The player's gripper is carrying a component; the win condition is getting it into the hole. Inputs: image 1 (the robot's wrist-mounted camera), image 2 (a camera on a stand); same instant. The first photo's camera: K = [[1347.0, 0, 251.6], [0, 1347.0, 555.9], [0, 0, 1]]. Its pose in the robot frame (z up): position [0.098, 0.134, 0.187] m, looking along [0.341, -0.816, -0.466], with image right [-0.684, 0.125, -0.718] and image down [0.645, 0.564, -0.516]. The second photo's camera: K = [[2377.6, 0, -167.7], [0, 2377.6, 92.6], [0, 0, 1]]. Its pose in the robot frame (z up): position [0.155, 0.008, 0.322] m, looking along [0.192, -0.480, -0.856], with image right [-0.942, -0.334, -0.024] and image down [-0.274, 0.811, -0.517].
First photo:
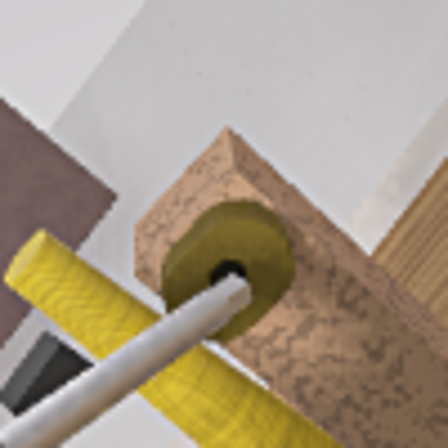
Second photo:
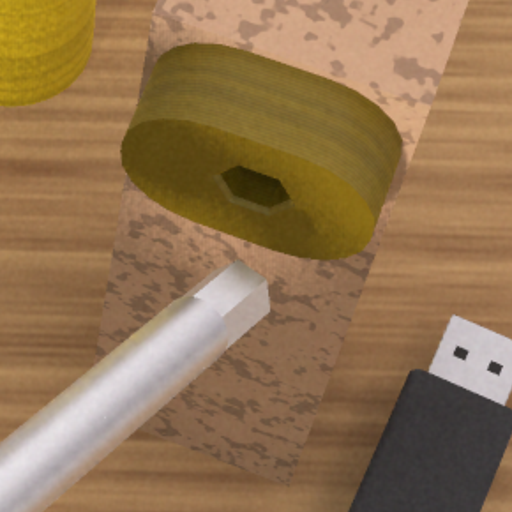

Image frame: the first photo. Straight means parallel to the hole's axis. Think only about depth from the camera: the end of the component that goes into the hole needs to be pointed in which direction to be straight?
Toward the camera
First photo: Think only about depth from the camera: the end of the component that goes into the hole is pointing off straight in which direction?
Away from the camera
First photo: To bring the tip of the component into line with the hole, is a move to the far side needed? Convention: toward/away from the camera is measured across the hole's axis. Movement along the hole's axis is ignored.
Yes
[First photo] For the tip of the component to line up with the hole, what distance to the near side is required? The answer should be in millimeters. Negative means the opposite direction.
-3.2
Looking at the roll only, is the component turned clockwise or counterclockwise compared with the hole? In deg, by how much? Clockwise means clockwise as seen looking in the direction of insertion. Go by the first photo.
Clockwise, 2 degrees
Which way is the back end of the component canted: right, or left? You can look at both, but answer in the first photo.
It's canted left.
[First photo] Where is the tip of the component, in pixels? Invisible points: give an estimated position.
[237, 291]
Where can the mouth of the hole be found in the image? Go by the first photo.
[229, 278]
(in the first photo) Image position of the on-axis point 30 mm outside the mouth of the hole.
[239, 348]
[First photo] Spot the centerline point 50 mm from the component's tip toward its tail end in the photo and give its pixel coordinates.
[104, 385]
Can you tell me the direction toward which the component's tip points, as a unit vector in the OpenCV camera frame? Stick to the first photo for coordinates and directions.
[0.44, -0.47, 0.76]
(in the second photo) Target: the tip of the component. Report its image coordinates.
[243, 289]
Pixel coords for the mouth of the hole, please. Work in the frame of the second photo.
[253, 190]
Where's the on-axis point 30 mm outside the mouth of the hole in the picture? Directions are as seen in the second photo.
[163, 421]
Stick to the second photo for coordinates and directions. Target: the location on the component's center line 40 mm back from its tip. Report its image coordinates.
[38, 462]
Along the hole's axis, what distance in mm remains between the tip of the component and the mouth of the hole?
12.9 mm
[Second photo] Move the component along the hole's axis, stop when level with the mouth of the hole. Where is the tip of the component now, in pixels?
[281, 192]
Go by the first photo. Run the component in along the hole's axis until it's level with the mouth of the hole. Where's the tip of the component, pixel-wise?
[233, 263]
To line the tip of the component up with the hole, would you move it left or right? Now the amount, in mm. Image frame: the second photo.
Left, 2.9 mm
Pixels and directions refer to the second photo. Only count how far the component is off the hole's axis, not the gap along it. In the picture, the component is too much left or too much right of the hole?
Too much right
